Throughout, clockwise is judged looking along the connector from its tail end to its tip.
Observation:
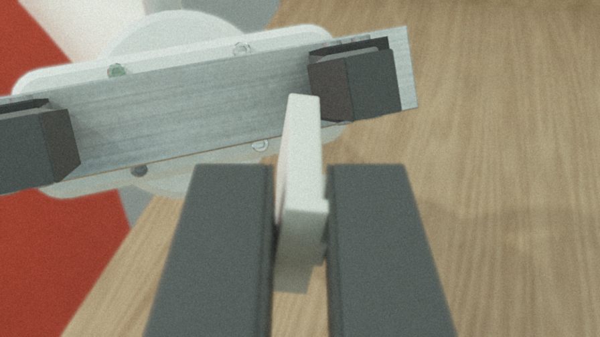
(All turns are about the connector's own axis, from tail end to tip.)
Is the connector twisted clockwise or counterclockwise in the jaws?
Clockwise
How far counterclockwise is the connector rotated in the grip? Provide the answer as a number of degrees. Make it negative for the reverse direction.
-8
